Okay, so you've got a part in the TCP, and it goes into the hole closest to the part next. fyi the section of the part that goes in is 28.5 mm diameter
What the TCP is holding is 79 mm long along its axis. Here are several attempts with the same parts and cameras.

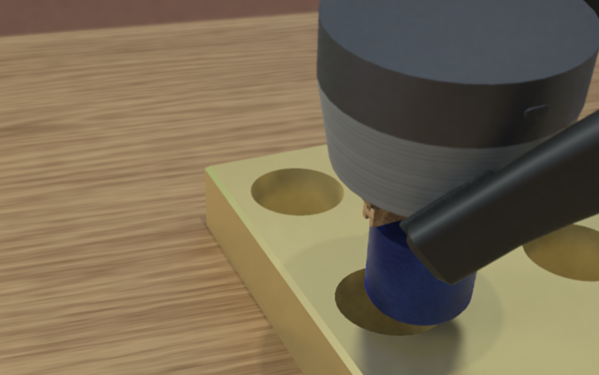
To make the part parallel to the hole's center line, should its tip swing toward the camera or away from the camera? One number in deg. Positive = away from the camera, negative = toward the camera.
-6
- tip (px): [417, 289]
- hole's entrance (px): [391, 299]

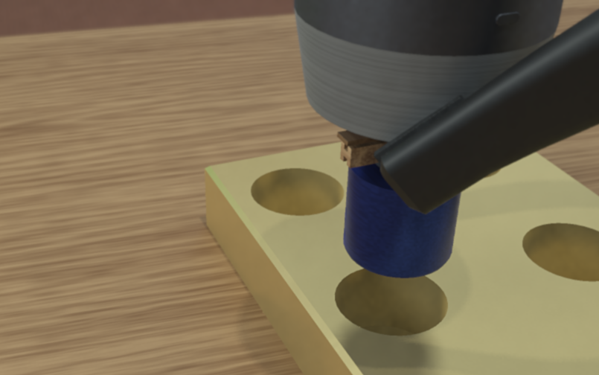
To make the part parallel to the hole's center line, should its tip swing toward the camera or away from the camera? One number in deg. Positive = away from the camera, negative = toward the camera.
0
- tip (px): [396, 247]
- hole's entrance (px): [391, 299]

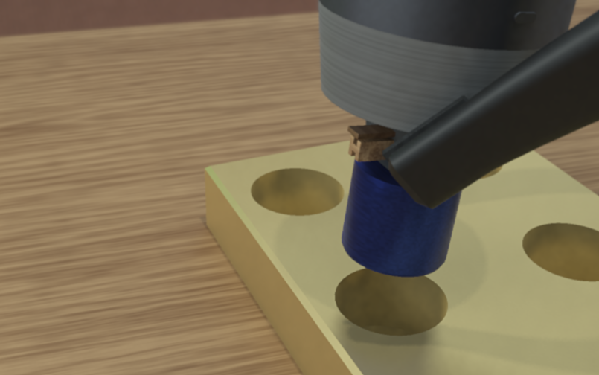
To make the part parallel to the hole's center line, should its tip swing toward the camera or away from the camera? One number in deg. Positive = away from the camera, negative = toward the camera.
6
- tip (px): [392, 250]
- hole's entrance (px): [391, 299]

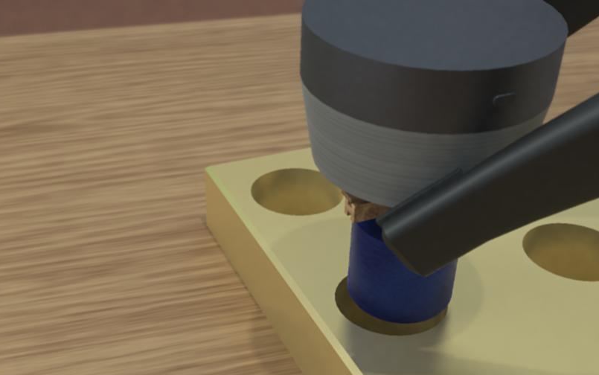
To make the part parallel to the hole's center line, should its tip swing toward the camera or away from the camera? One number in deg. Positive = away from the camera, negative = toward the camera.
-2
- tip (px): [398, 290]
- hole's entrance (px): [391, 299]

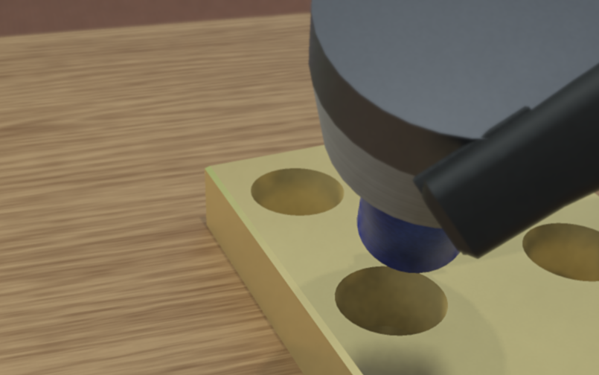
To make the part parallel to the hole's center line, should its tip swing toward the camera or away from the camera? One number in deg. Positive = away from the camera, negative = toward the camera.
-27
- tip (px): [411, 226]
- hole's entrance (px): [391, 299]

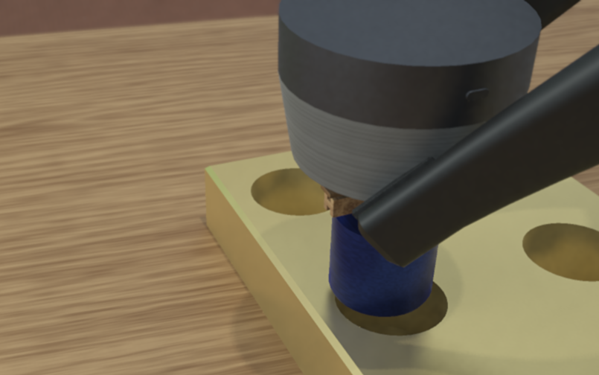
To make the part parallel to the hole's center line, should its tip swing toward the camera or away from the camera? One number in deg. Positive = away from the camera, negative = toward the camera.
-2
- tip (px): [379, 284]
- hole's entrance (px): [391, 299]

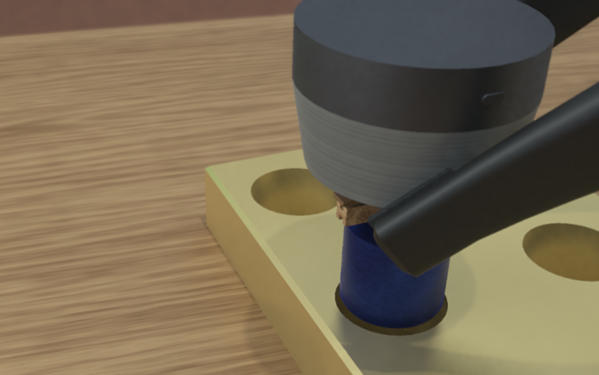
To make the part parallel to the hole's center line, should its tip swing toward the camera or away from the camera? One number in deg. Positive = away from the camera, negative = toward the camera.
0
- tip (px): [390, 296]
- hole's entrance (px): [391, 299]

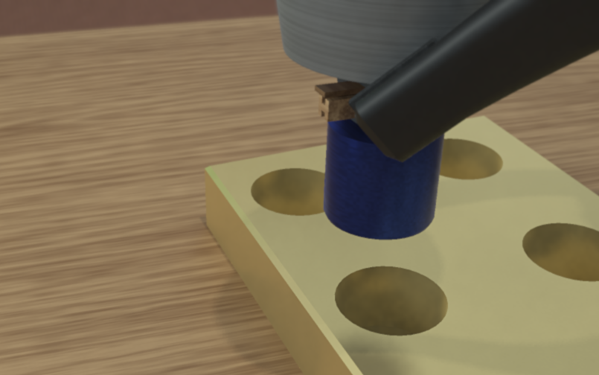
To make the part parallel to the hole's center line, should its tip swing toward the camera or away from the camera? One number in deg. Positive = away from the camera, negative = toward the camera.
4
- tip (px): [378, 213]
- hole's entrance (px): [391, 299]
